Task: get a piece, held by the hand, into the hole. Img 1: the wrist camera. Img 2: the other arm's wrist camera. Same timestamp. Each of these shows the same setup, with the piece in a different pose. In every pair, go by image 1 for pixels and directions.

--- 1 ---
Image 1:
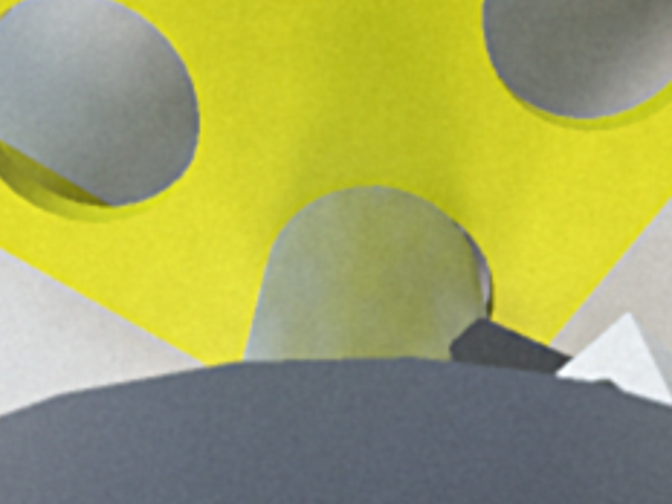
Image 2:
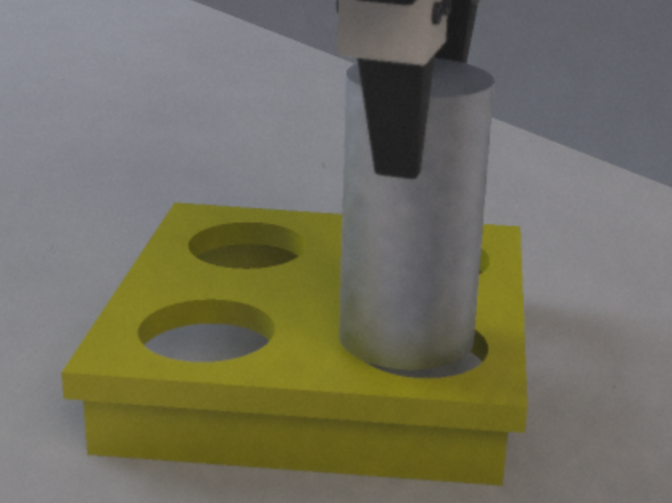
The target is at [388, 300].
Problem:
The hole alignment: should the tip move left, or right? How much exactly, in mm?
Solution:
right, 2.4 mm

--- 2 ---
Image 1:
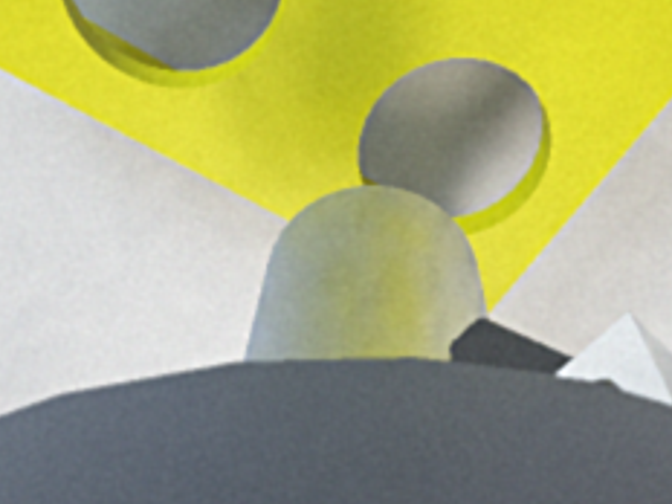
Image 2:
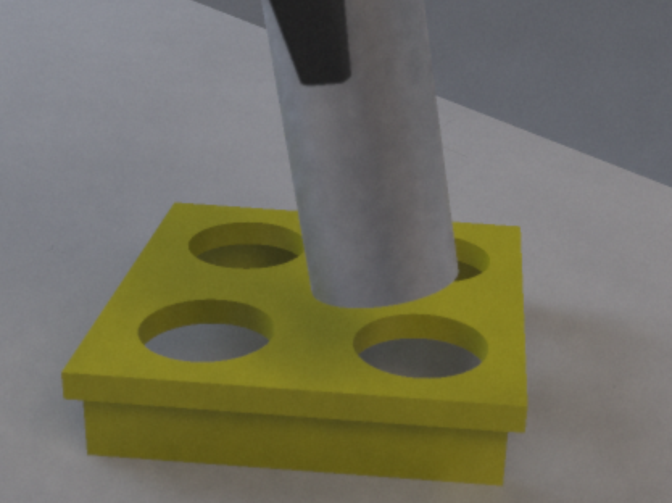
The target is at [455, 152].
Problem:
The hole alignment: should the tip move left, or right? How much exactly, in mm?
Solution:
right, 17.5 mm
